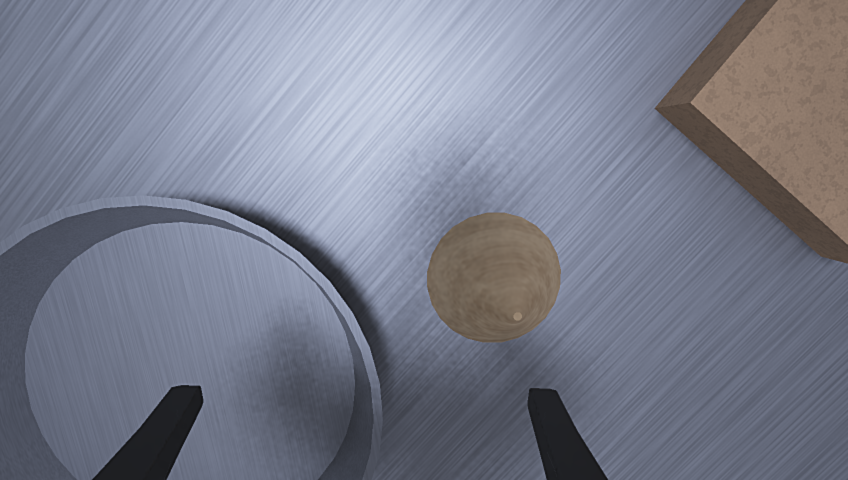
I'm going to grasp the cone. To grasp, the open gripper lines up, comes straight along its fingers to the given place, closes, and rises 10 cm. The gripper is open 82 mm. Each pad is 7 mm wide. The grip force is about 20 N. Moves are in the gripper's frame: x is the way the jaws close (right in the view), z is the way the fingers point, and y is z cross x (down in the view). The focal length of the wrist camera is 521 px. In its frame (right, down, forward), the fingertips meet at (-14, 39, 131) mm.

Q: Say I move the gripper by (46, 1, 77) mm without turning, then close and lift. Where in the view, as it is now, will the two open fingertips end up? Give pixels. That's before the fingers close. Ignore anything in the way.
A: (395, 258) and (604, 261)

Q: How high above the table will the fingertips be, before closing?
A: 19 mm

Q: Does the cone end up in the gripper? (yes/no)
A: no
